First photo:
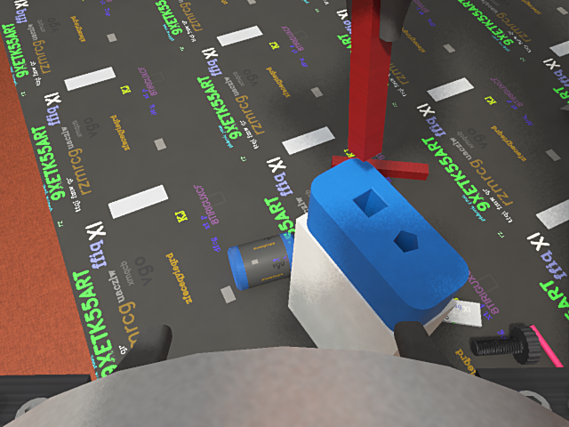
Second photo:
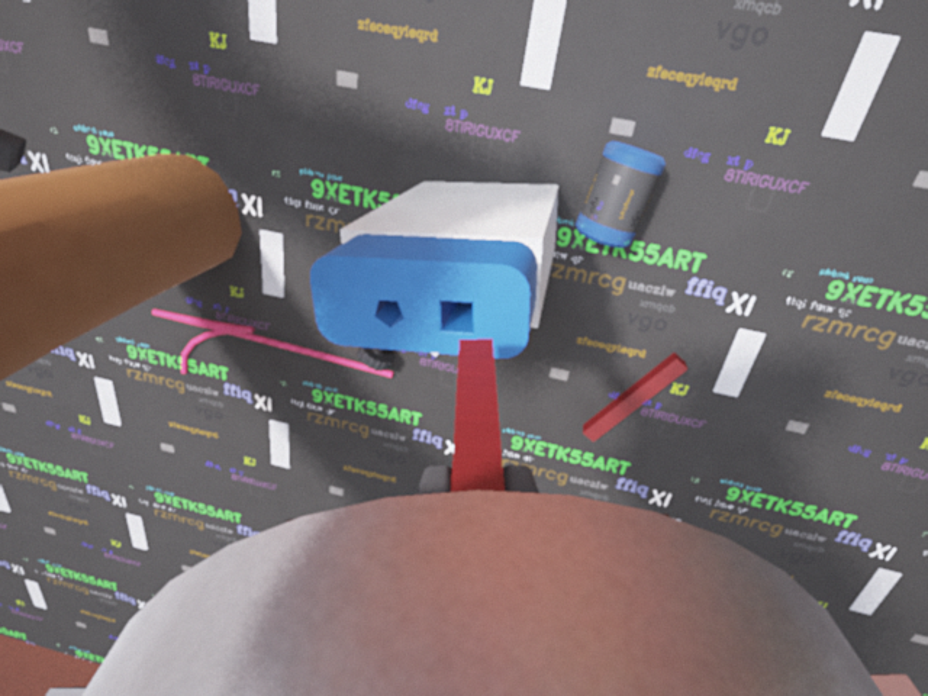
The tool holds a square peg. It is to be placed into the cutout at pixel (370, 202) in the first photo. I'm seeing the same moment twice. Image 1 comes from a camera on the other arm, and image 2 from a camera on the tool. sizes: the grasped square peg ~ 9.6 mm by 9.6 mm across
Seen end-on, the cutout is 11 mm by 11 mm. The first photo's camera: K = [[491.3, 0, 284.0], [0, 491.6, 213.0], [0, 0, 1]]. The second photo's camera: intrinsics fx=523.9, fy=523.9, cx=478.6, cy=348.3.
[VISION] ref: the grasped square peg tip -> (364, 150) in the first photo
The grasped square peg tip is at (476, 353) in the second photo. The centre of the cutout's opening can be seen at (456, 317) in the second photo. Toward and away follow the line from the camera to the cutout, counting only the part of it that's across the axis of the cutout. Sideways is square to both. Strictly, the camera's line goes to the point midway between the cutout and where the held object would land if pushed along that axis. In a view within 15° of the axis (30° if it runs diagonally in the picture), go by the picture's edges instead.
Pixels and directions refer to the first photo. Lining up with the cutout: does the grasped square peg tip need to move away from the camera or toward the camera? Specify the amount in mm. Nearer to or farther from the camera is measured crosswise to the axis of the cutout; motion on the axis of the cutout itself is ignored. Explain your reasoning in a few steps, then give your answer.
The first photo: tip at (364, 150), cutout at (370, 202)
The second photo: tip at (476, 353), cutout at (456, 317)
Let g be the gap along the axis, d the offset away from the first photo's camera, and s the offset to the right in the first photo
s ≈ -8.2 mm
In the first photo it looks 19.2 mm out along the axis: 0.58 g + 0.81 d + 0.03 s = 19.2
In the second photo it looks 10.2 mm across the axis (right is positive): 0.91 d - 0.41 s = 10.2
Solving: g = 23.0 mm, d = 7.5 mm
Answer: Toward, 7.5 mm

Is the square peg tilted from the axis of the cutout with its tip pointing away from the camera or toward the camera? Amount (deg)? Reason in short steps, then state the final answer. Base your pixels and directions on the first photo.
Tip at (364, 150)
50 mm back along its center line: (371, 36)
If it were straight, that would be at (390, 51)
The difference has a component of 12.6 px away from the camera
At about 2.01 px/mm, that's 12.6 / 2.01 = 6.3 mm
Its rear end leans asin(6.3 / 50) = 7° that way, so its tip points toward the camera
Answer: Toward, 7°
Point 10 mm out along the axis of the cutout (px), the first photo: (374, 188)
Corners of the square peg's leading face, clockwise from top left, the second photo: (459, 339), (492, 338), (492, 368), (460, 368)
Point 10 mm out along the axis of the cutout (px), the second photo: (449, 329)
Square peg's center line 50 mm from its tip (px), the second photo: (477, 465)
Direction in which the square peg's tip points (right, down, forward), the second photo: [-0.01, -0.45, 0.89]
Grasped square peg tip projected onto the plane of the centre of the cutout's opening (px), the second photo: (489, 322)
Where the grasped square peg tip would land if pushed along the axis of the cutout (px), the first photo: (356, 183)

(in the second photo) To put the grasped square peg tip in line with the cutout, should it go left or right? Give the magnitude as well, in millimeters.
Left, 10.5 mm

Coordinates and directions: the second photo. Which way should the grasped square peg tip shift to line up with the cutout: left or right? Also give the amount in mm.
Left, 10.5 mm
